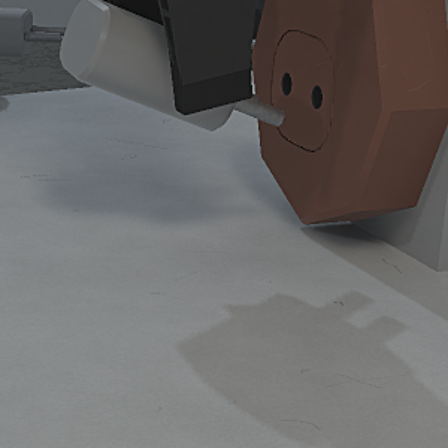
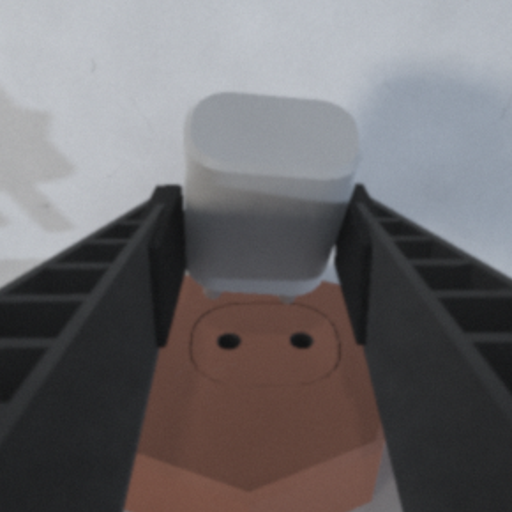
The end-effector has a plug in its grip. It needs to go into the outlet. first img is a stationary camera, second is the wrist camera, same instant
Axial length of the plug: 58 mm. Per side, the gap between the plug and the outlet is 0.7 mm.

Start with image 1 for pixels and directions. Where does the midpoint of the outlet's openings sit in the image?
[301, 90]
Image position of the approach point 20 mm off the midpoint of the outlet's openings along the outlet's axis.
[236, 93]
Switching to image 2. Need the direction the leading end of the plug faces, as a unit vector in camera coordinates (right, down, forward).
[-0.10, 0.59, 0.80]
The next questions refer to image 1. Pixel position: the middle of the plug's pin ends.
[268, 111]
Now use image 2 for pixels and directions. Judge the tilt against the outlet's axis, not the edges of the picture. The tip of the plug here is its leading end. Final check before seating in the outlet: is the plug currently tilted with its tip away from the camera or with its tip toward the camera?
It is tilted with its tip 21° away from the camera.
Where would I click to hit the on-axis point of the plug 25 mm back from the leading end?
[258, 238]
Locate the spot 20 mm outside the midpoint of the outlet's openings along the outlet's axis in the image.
[267, 279]
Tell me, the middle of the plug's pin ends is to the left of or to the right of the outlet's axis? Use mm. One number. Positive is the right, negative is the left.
-4.4
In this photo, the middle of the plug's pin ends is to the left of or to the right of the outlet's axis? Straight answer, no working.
Left
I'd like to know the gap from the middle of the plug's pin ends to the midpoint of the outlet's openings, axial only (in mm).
11.7
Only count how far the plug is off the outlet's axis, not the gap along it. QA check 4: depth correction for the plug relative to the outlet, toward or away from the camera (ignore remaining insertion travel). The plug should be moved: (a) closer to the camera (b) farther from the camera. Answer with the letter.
a
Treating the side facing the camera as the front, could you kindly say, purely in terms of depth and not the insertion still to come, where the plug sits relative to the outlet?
Behind it
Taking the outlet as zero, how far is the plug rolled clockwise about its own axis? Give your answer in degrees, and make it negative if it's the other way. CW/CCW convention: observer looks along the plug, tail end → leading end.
+2
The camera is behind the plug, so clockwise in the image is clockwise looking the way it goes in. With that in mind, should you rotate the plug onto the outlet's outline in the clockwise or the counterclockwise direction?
Rotate it in the counterclockwise direction.
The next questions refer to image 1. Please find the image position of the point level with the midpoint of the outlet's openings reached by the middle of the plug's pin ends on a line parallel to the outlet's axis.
[306, 109]
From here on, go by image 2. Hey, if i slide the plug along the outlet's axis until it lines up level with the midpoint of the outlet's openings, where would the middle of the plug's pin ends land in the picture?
[249, 329]
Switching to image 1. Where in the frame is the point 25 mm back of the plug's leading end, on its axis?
[191, 80]
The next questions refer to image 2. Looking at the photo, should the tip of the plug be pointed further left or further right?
It should be pointed further right.
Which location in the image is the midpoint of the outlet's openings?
[265, 340]
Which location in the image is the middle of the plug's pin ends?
[249, 295]
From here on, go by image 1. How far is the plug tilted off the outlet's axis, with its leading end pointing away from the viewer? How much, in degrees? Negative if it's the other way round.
+2
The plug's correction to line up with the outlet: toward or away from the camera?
Away
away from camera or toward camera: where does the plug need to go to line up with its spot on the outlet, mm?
away from camera, 3.1 mm
